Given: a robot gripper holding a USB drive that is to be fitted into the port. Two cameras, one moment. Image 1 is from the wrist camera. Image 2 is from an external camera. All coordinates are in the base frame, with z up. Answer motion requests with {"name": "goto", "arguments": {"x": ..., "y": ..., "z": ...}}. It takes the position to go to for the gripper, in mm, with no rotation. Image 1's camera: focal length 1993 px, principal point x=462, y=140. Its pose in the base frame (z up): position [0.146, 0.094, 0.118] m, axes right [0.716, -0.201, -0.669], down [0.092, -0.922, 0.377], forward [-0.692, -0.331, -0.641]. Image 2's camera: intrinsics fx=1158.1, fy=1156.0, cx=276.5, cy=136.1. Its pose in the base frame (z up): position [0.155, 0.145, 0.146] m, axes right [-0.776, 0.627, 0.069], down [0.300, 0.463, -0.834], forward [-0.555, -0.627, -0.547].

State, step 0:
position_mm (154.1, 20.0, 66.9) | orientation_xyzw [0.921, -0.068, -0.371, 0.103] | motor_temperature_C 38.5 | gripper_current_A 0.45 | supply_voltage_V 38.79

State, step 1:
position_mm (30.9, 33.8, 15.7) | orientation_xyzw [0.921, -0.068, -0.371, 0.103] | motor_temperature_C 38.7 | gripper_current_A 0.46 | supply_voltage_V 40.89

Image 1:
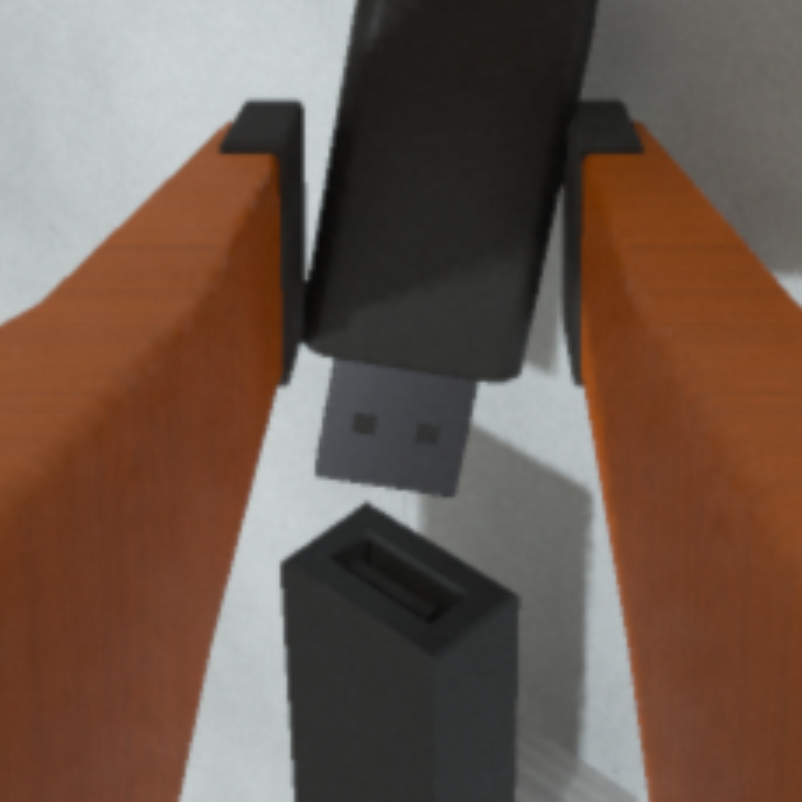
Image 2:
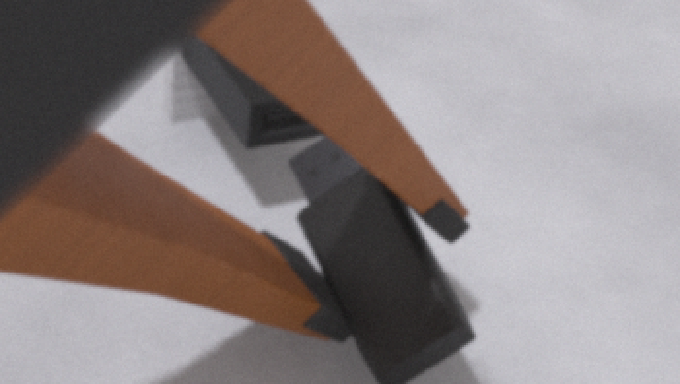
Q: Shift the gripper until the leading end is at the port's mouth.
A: {"name": "goto", "arguments": {"x": 27.6, "y": 22.1, "z": 14.3}}
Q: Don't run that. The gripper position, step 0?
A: (154.1, 20.0, 66.9)
